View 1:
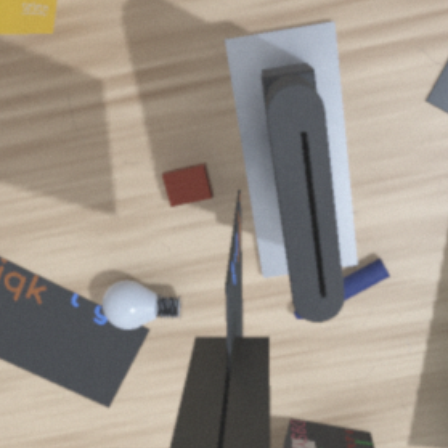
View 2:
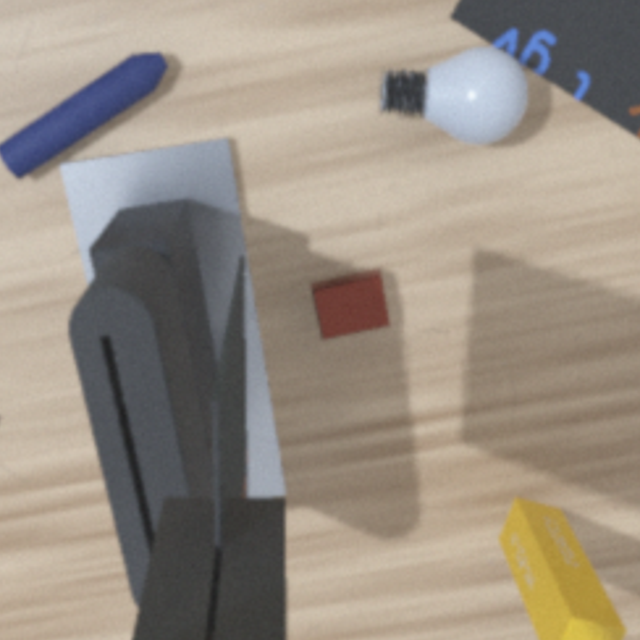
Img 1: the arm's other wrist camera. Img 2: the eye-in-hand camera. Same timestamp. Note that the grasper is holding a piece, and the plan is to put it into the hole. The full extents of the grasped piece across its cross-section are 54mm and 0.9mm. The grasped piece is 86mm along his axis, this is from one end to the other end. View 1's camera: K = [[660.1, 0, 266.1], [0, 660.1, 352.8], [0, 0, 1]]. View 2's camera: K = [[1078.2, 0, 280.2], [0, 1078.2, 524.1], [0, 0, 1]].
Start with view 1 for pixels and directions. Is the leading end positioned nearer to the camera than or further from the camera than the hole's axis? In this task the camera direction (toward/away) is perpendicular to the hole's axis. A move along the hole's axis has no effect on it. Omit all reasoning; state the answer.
Further
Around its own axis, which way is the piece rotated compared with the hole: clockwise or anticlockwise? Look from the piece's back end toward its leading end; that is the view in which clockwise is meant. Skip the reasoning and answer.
Clockwise
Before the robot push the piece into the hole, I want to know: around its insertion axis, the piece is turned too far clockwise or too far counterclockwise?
Too far clockwise
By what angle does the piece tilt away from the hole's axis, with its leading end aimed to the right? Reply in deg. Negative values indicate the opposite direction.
0
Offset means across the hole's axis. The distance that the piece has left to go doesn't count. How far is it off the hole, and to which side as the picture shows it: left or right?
24.9 mm to the left
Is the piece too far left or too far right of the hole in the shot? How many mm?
Left, 24.9 mm
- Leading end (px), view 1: [241, 269]
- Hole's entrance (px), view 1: [313, 219]
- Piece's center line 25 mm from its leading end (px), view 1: [238, 297]
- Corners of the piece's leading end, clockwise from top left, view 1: [238, 193], [241, 193], [243, 338], [241, 338]
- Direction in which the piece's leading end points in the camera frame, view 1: [-0.01, -0.45, 0.89]
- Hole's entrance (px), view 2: [133, 461]
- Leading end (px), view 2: [244, 387]
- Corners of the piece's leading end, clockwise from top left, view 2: [240, 262], [244, 262], [248, 500], [244, 500]
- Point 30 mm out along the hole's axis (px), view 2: [113, 522]
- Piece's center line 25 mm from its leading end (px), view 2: [239, 430]
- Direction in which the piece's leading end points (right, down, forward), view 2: [0.01, -0.43, 0.90]
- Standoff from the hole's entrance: 1.3 mm
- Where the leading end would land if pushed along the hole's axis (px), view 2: [244, 385]
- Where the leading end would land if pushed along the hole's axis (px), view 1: [241, 268]
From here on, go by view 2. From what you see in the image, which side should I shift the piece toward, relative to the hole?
The left
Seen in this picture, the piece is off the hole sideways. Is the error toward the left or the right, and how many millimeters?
Toward the right, 19.4 mm
